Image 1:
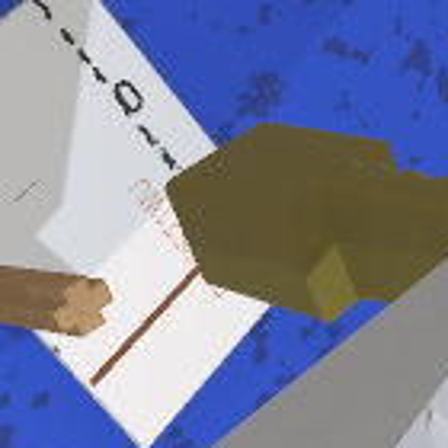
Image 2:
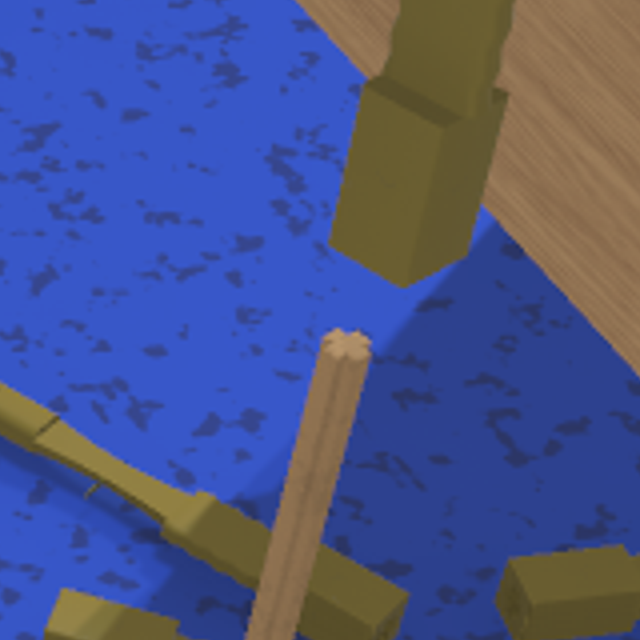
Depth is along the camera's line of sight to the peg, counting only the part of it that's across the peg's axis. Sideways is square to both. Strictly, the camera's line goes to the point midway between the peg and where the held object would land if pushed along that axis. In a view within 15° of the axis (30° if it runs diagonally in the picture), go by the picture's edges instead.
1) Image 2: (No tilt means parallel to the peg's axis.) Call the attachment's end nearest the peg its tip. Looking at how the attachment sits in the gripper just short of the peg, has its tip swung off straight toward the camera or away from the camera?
Its tip has swung 5.2° toward the camera.

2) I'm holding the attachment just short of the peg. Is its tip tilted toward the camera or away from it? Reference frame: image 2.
Toward the camera.

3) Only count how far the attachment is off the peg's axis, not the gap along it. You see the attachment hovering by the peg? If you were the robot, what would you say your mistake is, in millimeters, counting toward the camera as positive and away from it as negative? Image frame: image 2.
+11 mm

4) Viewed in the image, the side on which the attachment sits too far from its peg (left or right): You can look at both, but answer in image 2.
Right
